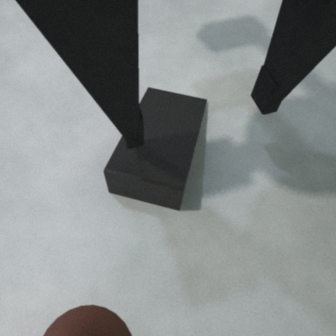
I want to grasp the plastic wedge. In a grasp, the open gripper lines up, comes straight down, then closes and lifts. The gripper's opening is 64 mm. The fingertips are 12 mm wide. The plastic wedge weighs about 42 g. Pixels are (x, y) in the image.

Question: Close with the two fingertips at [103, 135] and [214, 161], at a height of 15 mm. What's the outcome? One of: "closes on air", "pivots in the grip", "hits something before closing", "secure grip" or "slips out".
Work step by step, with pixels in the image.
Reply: Way in: clear.
The fingers overlap it by 5 mm from their tips.
Width at the pads: 40 mm
Once gripped, the pads press on it head-on.
Weight: about 42 g
Center of mass: [157, 150], 3 mm horizontally from the middle of where it's gripped
The pads can hold that.
Answer: secure grip
